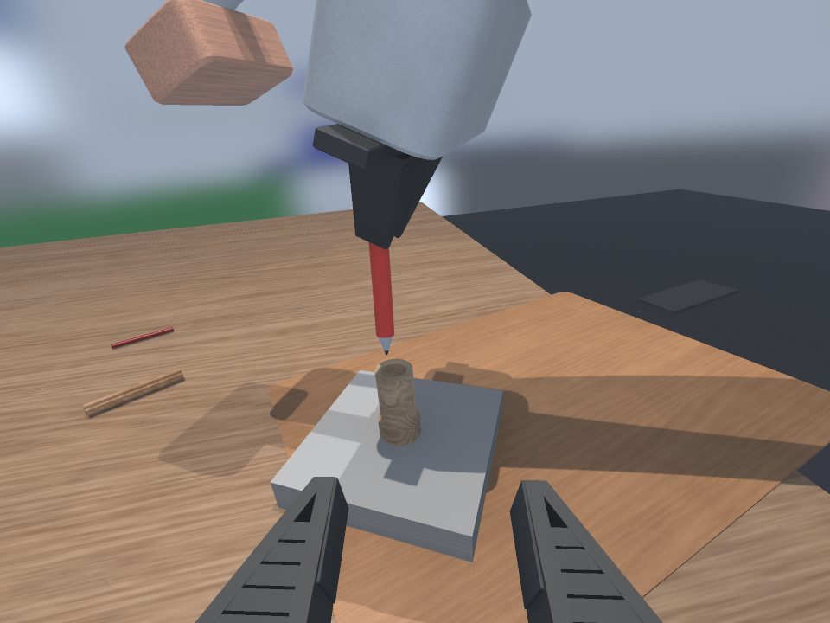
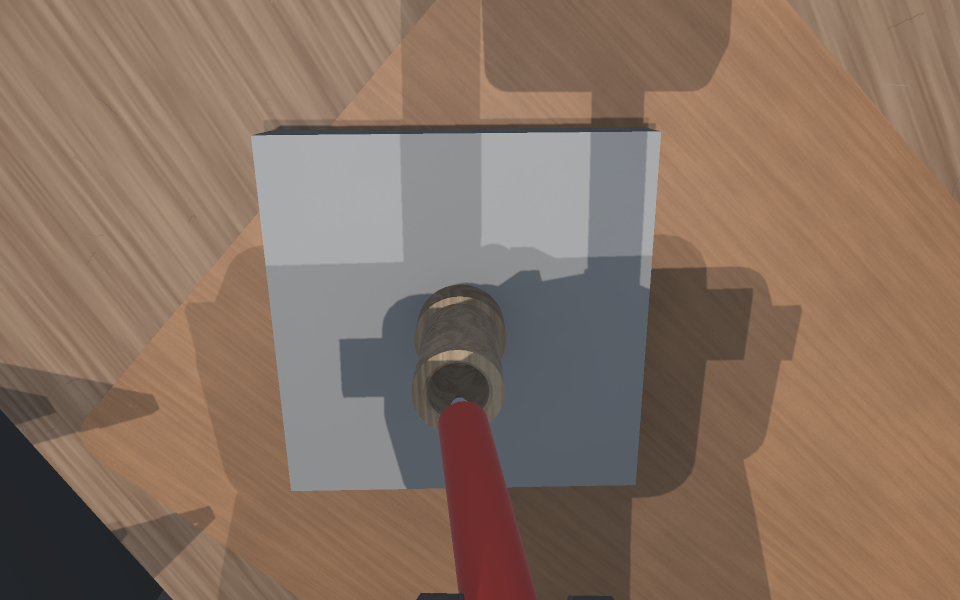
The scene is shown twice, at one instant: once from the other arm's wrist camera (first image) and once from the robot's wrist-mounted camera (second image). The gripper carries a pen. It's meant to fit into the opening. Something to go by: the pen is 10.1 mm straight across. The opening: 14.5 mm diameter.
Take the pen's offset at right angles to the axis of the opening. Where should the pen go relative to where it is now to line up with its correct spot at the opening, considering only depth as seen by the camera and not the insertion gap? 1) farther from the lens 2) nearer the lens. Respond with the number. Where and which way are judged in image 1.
2
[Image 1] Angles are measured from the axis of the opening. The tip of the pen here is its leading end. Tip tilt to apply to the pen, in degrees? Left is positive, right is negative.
-2°
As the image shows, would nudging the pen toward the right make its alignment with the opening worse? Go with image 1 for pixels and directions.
No
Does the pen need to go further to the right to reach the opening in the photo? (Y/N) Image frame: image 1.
Y
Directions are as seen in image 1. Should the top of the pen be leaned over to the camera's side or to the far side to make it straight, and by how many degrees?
To the camera's side, 6 degrees.
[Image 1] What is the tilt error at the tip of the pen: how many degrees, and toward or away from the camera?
6° toward the camera
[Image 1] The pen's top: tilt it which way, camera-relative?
Toward the camera.
